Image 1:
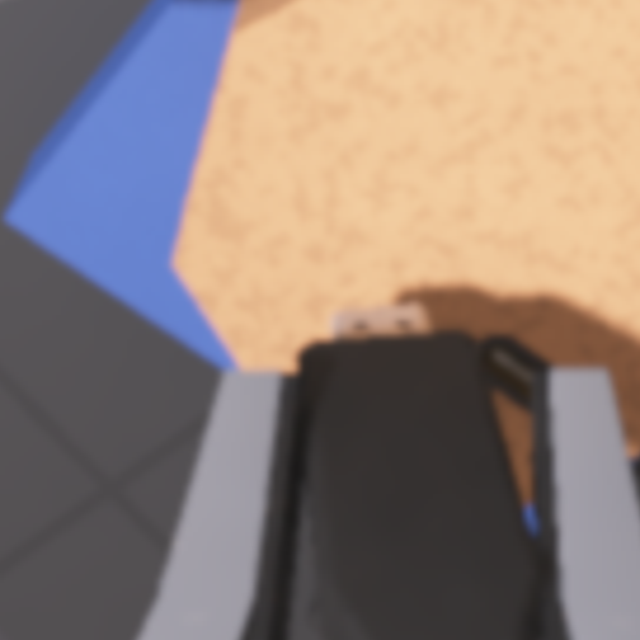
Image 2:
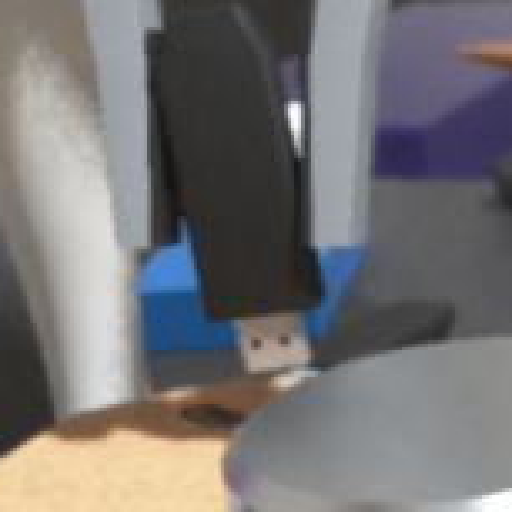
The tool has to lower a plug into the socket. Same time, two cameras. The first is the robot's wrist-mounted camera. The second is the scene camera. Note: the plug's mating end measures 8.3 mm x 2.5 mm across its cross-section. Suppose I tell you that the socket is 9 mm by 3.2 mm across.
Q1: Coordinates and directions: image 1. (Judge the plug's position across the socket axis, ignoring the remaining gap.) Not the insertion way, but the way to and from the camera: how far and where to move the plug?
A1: 12.9 mm farther from the camera
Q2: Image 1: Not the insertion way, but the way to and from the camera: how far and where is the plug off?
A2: 12.9 mm too close to the camera
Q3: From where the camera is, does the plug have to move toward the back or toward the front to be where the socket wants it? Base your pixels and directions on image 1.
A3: back
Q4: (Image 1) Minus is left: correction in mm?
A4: 12.1 mm
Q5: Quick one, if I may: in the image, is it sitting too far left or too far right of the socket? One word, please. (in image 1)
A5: left
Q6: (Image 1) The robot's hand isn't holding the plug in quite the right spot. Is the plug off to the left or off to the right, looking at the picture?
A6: It's off to the left.
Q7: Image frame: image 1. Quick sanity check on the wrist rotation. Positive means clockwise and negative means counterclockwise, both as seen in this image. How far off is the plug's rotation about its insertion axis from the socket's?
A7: -40°
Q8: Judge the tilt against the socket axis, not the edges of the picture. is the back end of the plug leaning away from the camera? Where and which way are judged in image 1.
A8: yes
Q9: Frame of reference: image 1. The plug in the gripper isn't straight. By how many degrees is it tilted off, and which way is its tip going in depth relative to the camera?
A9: 4°, tip toward the camera
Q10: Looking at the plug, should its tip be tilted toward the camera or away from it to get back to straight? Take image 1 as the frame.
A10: away
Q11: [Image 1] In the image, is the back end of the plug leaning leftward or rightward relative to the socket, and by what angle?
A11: Rightward, 4°
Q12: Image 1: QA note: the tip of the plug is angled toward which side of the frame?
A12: Left
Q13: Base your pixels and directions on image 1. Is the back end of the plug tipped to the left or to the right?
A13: right
